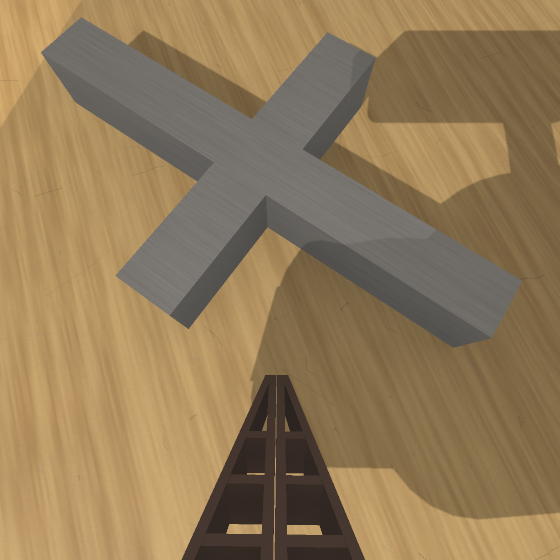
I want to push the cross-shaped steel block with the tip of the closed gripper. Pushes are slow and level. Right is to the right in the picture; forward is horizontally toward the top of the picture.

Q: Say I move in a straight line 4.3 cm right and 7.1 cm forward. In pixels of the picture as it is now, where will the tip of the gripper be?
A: [413, 152]

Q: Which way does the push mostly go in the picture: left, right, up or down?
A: up

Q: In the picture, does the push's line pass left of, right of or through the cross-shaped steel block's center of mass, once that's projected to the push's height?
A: Right of it

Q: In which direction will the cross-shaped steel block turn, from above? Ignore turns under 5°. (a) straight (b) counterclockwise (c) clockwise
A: b

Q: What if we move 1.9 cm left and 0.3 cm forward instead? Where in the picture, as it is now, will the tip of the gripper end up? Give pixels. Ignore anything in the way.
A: [201, 375]

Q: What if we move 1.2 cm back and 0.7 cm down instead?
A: [276, 434]
